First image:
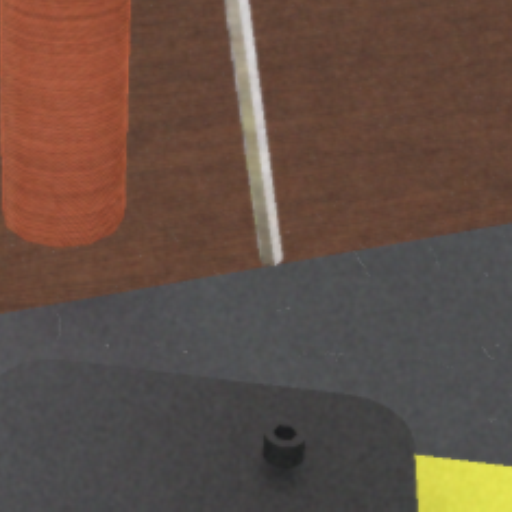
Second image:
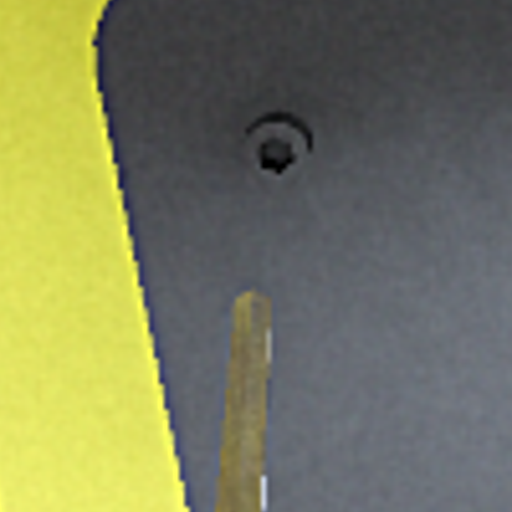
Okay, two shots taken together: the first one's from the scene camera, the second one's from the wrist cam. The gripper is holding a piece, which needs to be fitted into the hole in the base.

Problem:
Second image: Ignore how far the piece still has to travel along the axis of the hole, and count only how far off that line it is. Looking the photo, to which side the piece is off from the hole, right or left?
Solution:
Right

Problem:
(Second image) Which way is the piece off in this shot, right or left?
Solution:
It's off to the right.

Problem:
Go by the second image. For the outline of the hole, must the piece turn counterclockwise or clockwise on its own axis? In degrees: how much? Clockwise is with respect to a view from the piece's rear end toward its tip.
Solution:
Hard to tell from this view: probably between 5° clockwise and 27° counterclockwise. I'd look again from closer, or from another side.

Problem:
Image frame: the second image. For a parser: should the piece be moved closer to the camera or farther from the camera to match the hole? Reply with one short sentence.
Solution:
It should be moved closer to the camera.

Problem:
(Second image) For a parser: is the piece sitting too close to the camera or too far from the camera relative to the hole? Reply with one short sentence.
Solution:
It is too far from the camera.

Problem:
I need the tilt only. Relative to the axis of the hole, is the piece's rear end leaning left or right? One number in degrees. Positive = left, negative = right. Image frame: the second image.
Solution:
-6

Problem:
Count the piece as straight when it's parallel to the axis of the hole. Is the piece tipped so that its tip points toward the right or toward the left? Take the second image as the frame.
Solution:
Its tip points toward the left.

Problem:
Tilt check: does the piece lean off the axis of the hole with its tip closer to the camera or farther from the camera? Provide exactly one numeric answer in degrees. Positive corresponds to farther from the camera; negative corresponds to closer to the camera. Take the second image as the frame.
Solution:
-8

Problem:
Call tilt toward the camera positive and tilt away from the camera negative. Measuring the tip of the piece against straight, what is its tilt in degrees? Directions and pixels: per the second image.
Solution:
+8°

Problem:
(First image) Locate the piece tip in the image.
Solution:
(271, 260)

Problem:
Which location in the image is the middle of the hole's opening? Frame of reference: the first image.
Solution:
(285, 432)

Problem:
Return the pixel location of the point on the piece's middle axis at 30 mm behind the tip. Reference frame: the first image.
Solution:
(243, 55)

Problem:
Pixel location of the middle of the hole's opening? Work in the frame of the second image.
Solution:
(275, 155)

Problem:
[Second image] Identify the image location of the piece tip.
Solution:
(253, 307)

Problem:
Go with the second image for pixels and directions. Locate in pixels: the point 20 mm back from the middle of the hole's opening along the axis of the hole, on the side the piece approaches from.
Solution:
(253, 225)

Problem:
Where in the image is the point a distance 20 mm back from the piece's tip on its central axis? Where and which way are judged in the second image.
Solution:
(242, 469)

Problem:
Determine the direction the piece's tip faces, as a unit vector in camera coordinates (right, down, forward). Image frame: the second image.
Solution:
[-0.07, -0.27, 0.96]

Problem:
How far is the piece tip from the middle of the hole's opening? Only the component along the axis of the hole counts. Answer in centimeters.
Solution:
2.77 cm

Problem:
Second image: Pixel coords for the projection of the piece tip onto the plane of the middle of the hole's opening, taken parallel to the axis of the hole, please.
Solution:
(284, 196)

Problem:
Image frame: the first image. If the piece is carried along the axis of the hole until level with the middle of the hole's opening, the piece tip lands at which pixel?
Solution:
(258, 429)

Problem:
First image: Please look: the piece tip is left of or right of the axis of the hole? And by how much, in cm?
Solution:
left, 0.37 cm

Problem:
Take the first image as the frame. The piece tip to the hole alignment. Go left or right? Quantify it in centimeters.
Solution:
right, 0.37 cm
